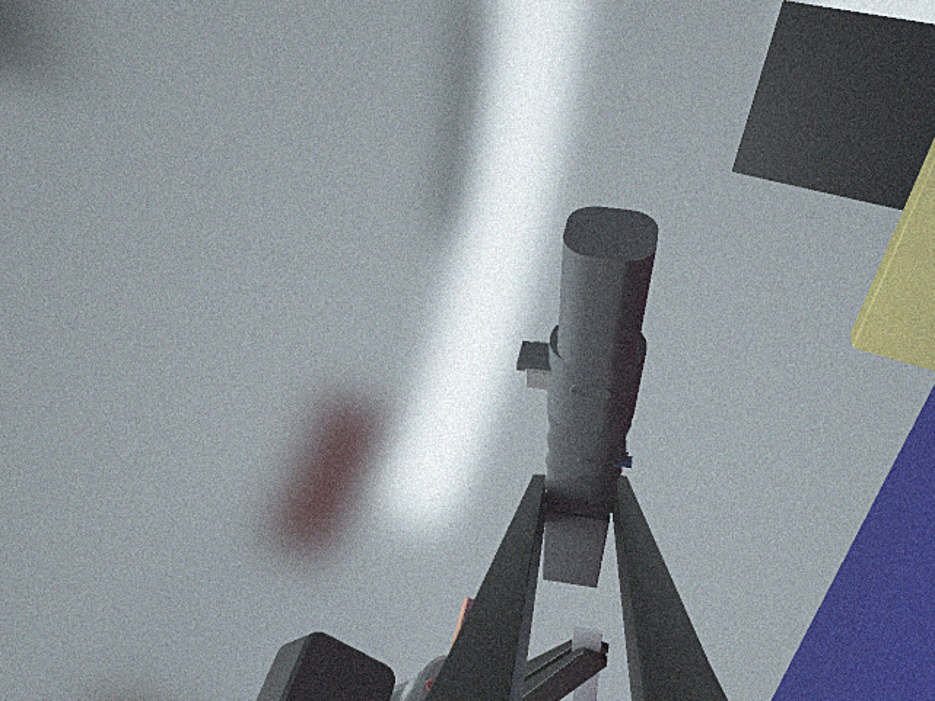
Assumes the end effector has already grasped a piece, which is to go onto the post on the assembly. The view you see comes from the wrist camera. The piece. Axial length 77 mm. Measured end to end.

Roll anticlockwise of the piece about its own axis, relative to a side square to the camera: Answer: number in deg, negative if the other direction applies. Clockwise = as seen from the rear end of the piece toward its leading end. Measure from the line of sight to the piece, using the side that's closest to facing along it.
-1.9
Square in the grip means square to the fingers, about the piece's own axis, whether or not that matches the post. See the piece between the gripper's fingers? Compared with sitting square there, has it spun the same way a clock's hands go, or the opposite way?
It has spun the same way as a clock's hands, by 6.7°.
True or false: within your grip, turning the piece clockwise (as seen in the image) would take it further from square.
True
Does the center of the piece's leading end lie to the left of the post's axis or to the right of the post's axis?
Left
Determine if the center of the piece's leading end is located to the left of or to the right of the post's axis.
Left
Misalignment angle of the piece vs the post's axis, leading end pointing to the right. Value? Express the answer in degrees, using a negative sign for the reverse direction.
-3.4
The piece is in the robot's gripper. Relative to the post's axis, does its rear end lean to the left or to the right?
Right
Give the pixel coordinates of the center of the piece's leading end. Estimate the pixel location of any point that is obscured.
(571, 573)
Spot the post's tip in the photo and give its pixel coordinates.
(587, 630)
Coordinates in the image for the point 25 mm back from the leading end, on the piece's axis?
(579, 504)
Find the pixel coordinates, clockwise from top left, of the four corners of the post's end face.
(572, 625), (602, 630), (602, 634), (572, 630)
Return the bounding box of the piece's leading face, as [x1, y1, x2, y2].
[541, 558, 599, 588]
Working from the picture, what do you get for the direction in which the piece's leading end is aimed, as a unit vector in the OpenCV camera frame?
[-0.03, 0.60, 0.80]
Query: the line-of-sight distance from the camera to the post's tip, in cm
15.9 cm
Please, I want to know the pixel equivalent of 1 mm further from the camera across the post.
3.9
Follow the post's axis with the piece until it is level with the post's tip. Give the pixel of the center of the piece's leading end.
(571, 629)
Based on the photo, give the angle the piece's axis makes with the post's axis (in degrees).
3.4
